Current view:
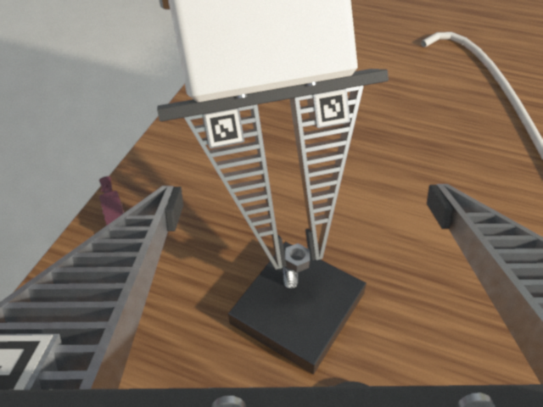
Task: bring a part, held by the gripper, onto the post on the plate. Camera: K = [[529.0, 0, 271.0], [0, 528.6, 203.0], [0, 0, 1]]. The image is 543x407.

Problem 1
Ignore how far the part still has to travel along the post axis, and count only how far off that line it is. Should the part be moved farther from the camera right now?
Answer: No

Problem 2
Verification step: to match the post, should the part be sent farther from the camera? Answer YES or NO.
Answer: NO

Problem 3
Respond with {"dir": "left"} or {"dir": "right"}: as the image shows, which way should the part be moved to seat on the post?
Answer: {"dir": "left"}

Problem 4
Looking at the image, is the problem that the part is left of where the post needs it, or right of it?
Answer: It's right of it.

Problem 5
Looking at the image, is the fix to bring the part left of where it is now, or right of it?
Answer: The fix is to bring it left.
